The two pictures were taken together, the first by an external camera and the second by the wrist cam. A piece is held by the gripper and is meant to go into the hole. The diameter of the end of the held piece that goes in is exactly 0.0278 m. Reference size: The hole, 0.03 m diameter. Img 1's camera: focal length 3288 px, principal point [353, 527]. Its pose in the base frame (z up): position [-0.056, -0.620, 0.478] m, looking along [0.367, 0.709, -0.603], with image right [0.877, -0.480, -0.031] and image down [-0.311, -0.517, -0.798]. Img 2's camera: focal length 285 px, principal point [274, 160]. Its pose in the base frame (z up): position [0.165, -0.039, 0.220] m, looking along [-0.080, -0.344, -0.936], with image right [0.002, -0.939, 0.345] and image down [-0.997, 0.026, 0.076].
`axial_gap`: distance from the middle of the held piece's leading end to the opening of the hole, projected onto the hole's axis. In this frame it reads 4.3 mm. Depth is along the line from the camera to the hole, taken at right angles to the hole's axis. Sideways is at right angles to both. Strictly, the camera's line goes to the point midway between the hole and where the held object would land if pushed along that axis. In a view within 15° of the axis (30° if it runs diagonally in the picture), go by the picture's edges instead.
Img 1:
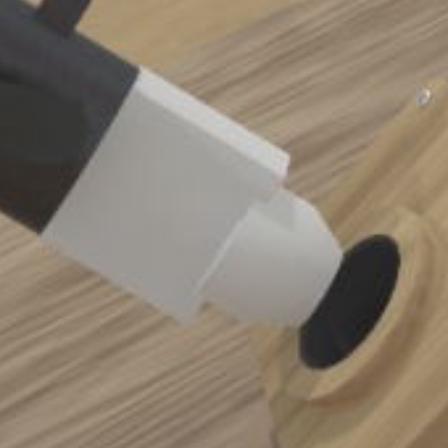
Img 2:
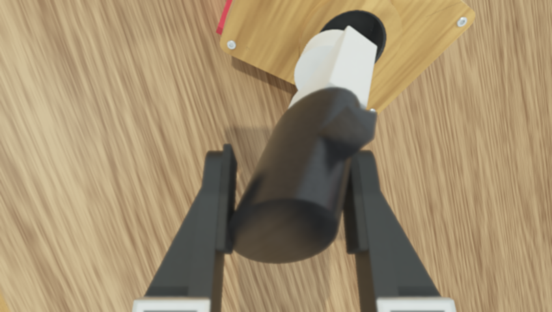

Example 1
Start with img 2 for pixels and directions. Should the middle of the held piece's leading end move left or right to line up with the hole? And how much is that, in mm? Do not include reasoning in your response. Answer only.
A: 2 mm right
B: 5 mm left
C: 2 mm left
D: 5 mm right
D
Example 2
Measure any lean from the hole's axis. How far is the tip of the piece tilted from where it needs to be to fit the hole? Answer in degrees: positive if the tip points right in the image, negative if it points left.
+16°
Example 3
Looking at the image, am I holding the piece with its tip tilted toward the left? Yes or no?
No
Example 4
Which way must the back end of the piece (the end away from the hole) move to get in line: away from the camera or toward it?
Away from the camera
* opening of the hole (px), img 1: [348, 302]
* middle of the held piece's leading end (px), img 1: [319, 288]
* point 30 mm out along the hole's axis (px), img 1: [236, 231]
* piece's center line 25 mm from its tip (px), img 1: [215, 227]
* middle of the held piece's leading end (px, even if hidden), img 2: [337, 52]
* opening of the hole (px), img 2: [349, 46]
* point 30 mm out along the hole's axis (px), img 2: [363, 85]
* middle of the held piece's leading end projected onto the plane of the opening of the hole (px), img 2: [336, 47]
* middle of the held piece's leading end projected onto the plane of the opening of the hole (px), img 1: [335, 298]
